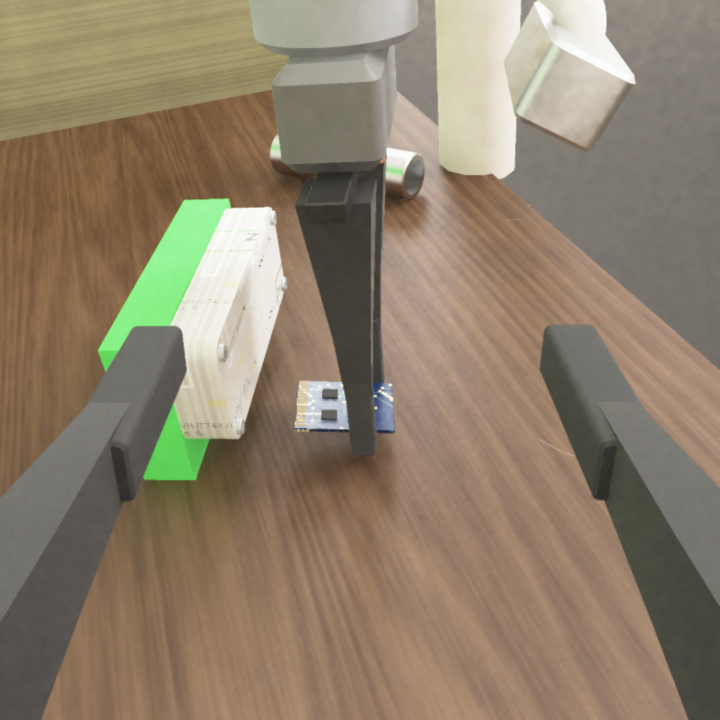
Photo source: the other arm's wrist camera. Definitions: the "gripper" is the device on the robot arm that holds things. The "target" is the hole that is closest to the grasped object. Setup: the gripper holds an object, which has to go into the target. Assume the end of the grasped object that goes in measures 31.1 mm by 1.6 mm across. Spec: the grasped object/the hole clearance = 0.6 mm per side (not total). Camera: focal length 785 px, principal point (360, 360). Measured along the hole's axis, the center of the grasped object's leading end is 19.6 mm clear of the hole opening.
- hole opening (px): (248, 385)
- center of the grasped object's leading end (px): (296, 405)
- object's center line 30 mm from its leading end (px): (371, 406)
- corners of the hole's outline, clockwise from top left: (255, 357), (256, 363), (240, 414), (239, 409)
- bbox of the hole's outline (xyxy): [239, 357, 256, 414]
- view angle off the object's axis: 87°
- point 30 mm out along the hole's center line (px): (321, 385)
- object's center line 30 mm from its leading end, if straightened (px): (370, 404)
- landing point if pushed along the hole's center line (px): (249, 405)
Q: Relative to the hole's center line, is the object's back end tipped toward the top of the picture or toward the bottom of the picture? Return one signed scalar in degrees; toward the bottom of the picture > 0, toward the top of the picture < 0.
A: +2
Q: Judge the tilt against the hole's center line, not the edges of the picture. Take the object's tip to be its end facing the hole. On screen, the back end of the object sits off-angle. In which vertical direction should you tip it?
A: Up
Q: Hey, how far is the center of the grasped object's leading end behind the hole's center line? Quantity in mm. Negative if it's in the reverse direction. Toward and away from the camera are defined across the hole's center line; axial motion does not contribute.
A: +1.4
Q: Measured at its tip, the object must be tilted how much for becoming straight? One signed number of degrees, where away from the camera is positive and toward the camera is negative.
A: +9°
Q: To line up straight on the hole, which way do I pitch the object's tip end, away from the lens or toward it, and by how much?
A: Away from the lens, 9°
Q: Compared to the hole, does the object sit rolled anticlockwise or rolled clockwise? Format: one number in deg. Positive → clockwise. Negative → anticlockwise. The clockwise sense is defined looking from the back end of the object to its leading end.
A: +4
